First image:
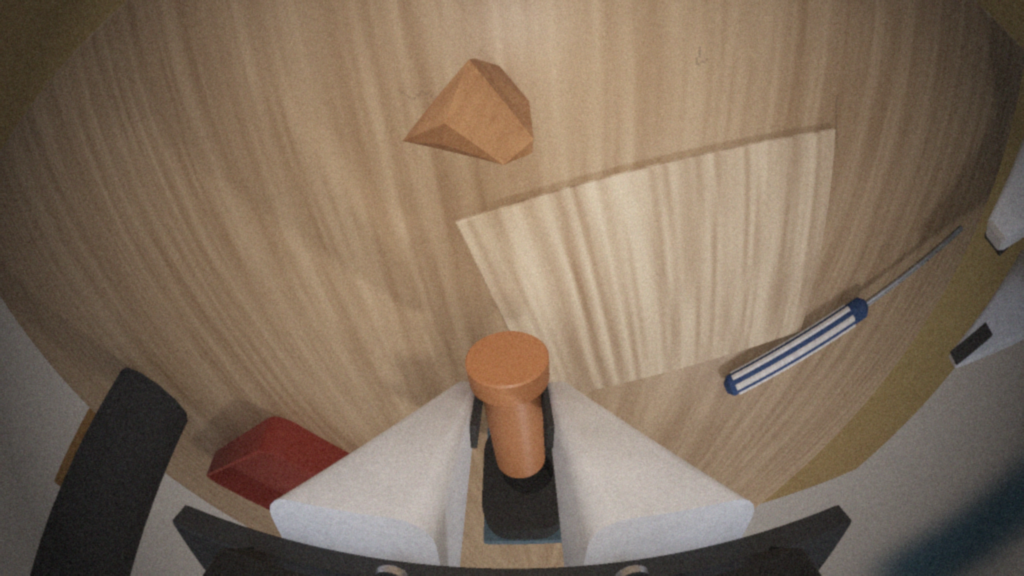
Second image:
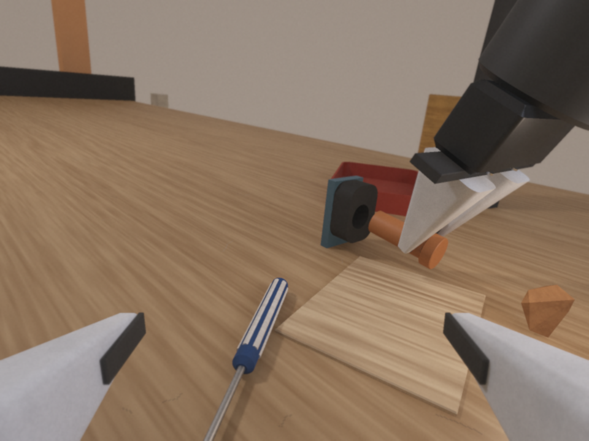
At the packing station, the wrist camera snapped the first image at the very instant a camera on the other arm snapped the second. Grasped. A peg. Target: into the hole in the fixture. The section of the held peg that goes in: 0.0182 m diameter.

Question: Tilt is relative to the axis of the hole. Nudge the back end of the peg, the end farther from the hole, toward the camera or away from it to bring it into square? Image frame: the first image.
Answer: Toward the camera
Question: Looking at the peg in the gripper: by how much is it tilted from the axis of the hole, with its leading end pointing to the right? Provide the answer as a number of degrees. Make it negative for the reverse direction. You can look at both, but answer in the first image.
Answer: 4
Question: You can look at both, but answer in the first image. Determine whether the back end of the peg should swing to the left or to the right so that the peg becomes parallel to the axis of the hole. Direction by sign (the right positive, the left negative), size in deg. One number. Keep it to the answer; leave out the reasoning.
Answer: 4
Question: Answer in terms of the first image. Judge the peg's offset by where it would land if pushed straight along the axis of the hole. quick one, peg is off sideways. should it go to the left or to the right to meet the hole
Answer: to the right
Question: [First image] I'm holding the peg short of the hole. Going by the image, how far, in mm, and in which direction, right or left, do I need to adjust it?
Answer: 2.8 mm, right
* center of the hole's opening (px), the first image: (527, 470)
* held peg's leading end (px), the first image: (520, 457)
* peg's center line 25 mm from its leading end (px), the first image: (515, 417)
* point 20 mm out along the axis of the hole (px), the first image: (528, 450)
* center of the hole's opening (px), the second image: (360, 216)
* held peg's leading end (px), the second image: (375, 221)
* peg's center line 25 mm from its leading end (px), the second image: (403, 236)
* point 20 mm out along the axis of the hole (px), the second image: (381, 224)
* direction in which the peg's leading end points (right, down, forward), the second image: [-0.69, -0.42, 0.59]
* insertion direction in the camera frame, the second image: [-0.66, -0.31, 0.69]
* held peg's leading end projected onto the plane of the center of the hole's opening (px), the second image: (362, 216)
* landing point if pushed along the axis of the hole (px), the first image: (521, 470)
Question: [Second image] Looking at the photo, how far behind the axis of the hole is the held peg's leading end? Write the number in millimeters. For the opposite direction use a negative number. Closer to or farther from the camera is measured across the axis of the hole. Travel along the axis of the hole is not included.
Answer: 2.7
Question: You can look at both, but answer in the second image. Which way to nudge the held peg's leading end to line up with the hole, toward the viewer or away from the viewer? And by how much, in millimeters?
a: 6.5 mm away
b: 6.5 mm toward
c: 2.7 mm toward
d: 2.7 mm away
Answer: c
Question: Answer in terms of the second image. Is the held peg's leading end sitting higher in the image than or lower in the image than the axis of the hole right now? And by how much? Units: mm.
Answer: 0.8 mm higher
